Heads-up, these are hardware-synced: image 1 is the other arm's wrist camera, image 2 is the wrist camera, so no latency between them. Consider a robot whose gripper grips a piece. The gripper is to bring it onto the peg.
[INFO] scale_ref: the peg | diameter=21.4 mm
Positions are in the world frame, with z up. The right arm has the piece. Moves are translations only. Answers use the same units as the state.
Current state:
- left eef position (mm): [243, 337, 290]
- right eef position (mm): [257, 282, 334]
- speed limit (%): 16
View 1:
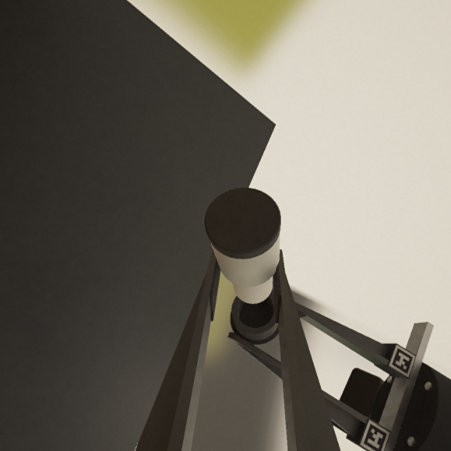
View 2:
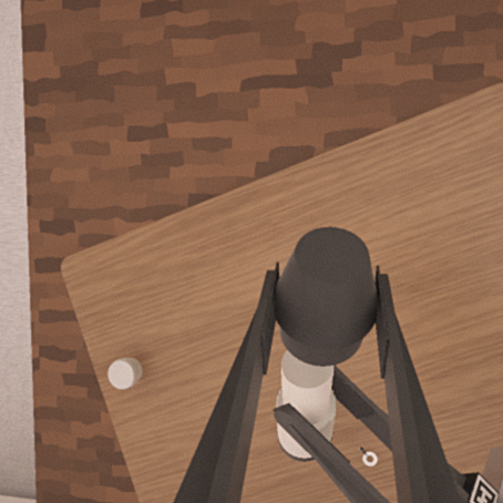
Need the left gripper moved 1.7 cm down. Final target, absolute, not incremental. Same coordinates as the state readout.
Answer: [243, 337, 273]
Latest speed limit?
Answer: 16%
